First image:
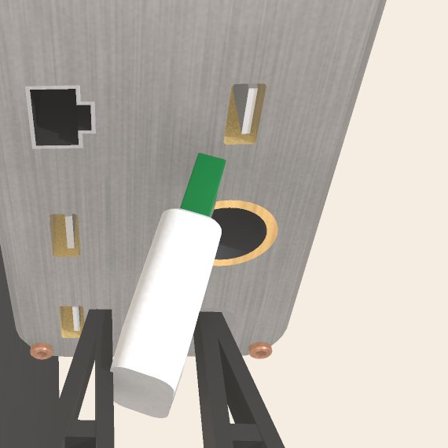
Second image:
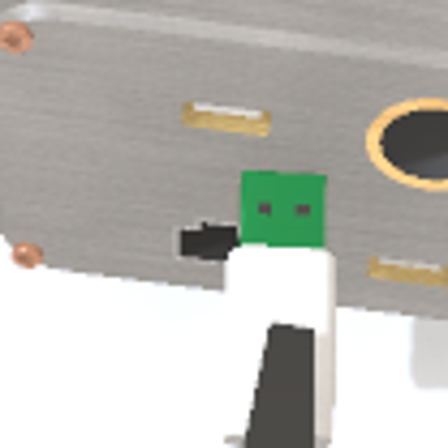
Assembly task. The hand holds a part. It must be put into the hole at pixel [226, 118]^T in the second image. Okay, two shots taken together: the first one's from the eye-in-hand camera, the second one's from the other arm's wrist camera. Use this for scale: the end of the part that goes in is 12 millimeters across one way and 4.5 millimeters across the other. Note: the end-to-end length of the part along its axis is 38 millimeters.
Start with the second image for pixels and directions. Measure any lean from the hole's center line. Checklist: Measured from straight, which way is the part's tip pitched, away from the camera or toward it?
The tip is pitched 19° toward the camera.

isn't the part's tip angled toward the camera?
yes

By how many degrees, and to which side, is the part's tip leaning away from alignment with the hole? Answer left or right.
7 degrees, left

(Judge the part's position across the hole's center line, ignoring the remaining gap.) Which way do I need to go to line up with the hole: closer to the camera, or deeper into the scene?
Closer to the camera.

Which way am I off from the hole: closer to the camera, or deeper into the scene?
Deeper into the scene.

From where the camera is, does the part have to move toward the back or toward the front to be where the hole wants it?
front

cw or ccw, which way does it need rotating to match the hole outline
ccw

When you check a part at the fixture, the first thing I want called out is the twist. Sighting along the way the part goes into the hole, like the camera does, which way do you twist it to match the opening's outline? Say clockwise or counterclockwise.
counterclockwise

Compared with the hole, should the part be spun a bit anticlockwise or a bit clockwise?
anticlockwise

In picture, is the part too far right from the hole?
Yes

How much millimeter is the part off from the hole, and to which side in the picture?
9 mm to the right

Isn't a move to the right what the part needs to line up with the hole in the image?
No
